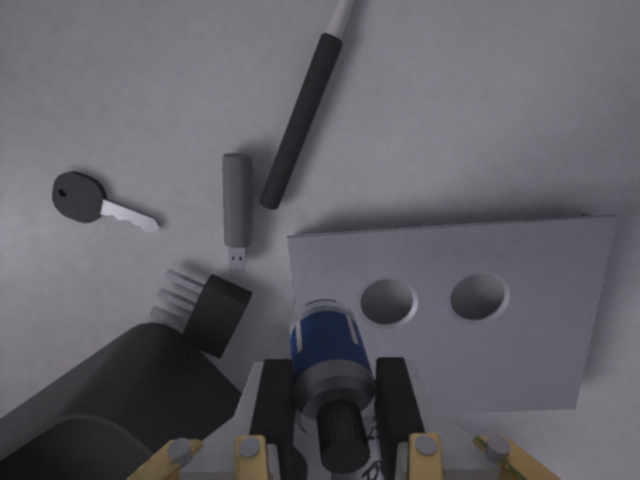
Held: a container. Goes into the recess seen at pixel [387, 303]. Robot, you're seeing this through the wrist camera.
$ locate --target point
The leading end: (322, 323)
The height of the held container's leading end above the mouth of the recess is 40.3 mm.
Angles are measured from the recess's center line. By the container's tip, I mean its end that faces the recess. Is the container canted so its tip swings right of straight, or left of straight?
Left
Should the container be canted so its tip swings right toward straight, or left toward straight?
Right
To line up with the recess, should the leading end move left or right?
Right
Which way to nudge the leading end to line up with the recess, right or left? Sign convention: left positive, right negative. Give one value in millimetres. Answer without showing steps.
-27.4
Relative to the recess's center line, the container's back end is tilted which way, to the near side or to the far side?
Far side
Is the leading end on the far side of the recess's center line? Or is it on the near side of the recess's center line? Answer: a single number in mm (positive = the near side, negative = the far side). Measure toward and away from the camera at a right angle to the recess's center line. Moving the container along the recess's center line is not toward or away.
+19.1
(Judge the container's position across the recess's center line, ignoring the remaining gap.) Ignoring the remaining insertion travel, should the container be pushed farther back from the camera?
Yes.
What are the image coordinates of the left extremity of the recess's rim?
(360, 306)
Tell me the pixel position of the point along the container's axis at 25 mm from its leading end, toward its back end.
(331, 374)
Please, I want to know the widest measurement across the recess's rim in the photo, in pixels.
53
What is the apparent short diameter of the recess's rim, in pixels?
45
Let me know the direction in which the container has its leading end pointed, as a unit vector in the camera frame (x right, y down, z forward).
[-0.10, -0.41, 0.91]
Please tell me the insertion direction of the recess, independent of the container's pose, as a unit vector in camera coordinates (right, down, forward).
[0.03, -0.36, 0.93]
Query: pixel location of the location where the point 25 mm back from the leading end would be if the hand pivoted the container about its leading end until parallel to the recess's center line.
(320, 371)
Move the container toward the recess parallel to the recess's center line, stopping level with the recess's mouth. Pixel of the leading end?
(324, 274)
